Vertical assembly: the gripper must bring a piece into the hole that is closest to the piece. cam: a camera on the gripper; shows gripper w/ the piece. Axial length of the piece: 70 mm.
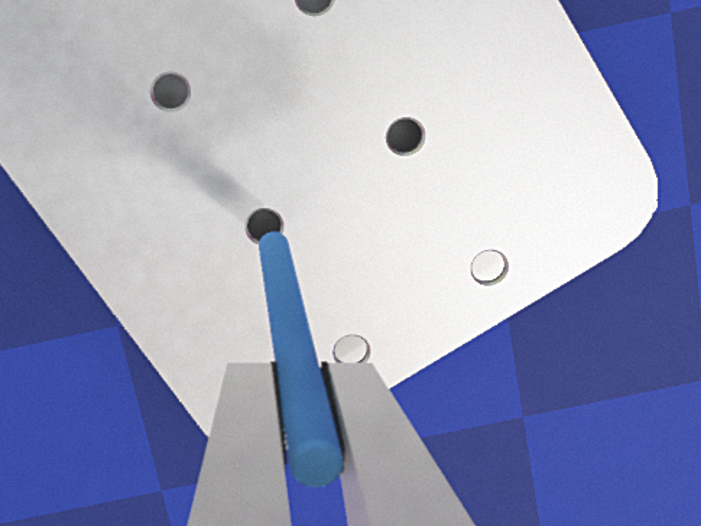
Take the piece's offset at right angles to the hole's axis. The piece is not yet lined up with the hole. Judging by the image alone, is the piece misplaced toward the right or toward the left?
Toward the right
